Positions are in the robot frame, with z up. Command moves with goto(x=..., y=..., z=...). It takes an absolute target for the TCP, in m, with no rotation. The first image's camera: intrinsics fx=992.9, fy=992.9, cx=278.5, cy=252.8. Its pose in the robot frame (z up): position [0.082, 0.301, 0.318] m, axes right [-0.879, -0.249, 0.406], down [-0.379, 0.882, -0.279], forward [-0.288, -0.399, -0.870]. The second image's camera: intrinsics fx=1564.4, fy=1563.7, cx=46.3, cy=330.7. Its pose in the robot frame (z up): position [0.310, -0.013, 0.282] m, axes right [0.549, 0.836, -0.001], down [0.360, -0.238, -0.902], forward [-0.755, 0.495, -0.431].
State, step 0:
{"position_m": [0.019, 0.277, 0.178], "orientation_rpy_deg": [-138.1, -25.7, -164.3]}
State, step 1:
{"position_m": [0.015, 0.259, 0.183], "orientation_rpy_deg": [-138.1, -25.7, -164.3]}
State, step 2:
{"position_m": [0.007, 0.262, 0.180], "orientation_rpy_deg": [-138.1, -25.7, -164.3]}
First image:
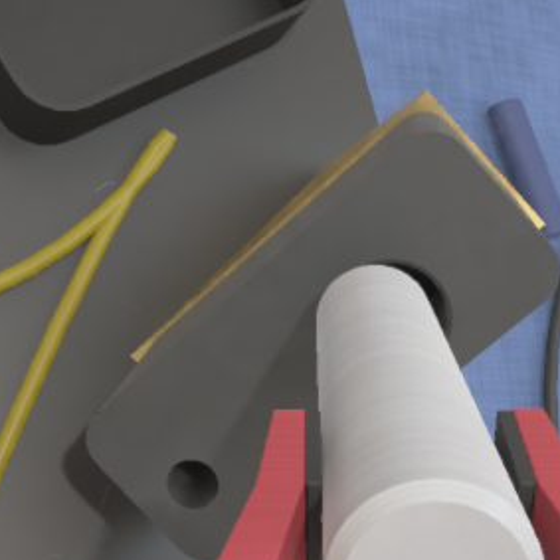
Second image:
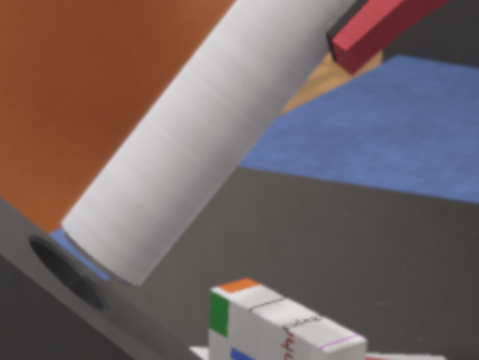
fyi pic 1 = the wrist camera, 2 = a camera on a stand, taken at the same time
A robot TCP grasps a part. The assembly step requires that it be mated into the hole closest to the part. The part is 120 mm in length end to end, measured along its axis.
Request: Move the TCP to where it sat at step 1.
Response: goto(x=0.015, y=0.259, z=0.183)
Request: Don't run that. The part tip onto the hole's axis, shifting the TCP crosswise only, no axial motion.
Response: goto(x=0.002, y=0.263, z=0.181)
